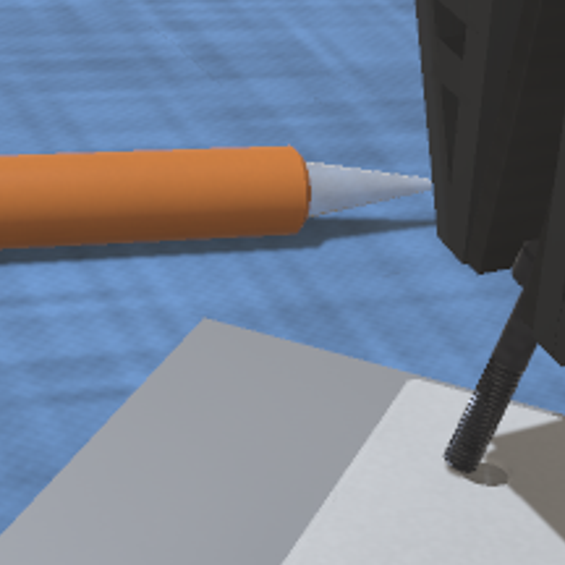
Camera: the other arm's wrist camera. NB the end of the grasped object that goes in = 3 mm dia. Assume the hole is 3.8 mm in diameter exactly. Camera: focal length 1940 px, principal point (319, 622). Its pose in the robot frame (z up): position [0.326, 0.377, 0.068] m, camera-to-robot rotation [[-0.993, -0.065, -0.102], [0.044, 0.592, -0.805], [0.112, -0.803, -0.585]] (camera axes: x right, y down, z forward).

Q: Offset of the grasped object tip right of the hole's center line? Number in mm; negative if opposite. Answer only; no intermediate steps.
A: -2.2

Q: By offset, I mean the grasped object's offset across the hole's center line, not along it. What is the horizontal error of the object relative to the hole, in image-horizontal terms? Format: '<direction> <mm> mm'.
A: left 2.2 mm

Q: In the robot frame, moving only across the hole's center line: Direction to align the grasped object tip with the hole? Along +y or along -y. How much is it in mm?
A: 0.2 mm +y

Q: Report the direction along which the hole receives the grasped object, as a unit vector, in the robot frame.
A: [0.00, 0.00, -1.00]

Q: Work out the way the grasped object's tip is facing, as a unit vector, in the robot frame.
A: [0.24, -0.02, -0.97]

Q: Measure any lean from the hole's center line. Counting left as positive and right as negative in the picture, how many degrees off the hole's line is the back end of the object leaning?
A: -14°

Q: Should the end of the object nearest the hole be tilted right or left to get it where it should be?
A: right

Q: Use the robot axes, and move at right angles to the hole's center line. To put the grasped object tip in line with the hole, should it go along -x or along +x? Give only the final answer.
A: -x
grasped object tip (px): (459, 462)
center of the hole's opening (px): (485, 470)
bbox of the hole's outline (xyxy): [462, 458, 508, 483]
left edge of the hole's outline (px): (462, 466)
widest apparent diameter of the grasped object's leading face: 37 px
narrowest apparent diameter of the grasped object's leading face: 18 px
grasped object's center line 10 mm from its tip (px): (509, 359)
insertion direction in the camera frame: [-0.11, 0.80, 0.58]
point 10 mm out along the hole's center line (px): (506, 361)

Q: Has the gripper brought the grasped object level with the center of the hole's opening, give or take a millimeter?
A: yes
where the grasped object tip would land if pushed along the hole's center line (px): (458, 467)
